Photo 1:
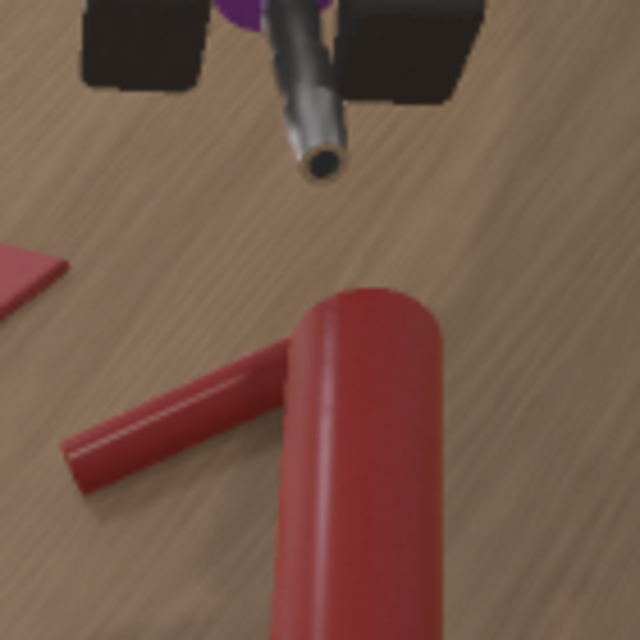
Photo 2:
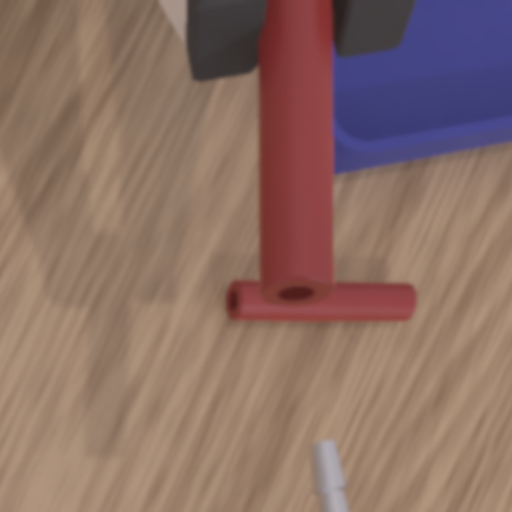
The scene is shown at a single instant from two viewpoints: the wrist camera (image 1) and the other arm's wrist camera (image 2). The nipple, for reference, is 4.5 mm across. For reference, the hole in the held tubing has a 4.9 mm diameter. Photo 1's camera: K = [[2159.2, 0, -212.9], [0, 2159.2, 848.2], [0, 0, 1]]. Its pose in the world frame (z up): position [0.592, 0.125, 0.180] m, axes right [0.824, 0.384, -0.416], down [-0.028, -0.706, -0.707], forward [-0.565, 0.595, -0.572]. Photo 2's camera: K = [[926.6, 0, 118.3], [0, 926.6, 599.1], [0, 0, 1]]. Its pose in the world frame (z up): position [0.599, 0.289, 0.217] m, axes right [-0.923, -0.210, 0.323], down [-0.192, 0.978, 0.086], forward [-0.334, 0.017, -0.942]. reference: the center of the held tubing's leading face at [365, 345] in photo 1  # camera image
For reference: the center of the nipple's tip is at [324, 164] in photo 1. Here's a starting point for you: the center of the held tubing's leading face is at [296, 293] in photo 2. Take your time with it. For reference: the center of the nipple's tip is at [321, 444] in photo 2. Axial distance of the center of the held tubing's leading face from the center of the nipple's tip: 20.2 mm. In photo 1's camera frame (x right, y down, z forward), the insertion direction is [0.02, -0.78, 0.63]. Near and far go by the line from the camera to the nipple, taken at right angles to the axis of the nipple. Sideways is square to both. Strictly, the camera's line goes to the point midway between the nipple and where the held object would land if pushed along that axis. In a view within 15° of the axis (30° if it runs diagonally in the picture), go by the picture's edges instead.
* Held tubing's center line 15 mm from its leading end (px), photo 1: [360, 504]
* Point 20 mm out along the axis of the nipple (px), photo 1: [365, 342]
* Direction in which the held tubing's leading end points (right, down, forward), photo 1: [0.18, -0.78, 0.59]
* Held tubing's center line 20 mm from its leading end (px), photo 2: [295, 145]
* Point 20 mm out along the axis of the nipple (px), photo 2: [296, 294]
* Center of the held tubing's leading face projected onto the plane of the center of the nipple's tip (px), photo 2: [321, 444]
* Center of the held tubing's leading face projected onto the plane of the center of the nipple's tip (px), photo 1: [324, 165]
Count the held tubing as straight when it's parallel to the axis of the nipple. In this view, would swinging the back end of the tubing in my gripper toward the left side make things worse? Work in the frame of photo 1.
Yes
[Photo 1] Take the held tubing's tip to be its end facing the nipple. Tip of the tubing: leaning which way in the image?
Right
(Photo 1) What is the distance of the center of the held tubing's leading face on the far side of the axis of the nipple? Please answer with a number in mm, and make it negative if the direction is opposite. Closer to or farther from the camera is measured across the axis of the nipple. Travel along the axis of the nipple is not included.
0.1
